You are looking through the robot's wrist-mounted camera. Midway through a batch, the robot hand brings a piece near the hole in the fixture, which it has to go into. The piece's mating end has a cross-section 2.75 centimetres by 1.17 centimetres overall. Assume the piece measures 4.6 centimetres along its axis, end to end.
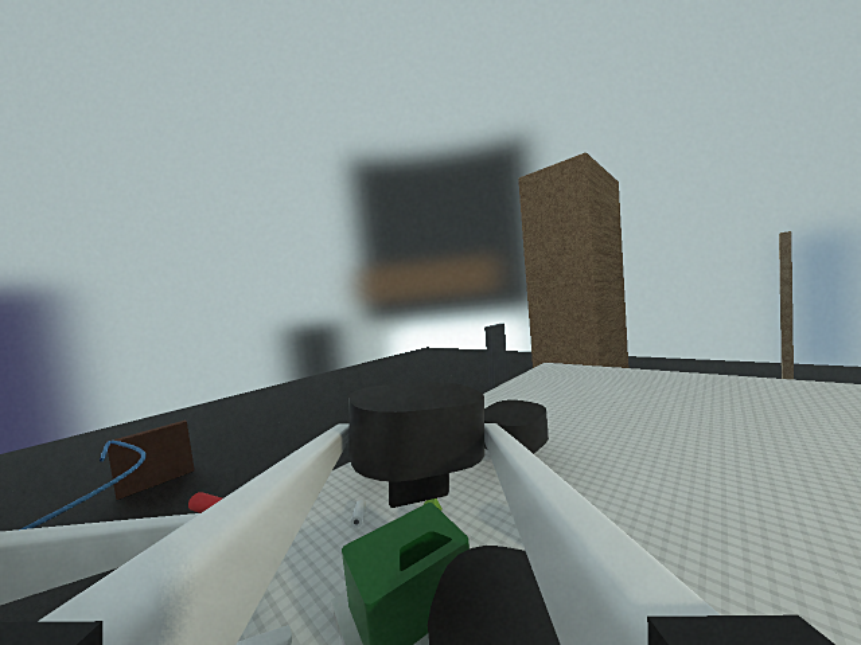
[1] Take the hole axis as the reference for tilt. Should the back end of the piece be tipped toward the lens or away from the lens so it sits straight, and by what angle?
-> Toward the lens, 3°
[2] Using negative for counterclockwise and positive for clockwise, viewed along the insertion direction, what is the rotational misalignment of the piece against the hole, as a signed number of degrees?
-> +12°
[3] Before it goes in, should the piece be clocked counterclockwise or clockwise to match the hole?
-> counterclockwise
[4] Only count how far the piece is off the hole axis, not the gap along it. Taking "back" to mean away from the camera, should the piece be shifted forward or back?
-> back
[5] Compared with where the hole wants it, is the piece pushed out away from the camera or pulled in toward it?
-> Pulled in
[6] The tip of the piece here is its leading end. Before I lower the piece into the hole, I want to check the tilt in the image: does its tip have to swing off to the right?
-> Yes
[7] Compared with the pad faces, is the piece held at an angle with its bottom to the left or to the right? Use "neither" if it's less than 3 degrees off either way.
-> neither
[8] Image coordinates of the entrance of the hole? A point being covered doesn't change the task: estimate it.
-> (421, 546)
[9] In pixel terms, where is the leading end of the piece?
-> (416, 495)
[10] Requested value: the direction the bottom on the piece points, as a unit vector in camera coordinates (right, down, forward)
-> [0.01, 1.00, 0.00]
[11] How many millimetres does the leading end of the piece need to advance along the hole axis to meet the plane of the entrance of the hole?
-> 27.8 mm
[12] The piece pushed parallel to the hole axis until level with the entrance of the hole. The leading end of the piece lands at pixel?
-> (422, 553)
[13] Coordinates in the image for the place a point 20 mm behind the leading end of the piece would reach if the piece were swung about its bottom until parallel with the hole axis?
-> (412, 452)
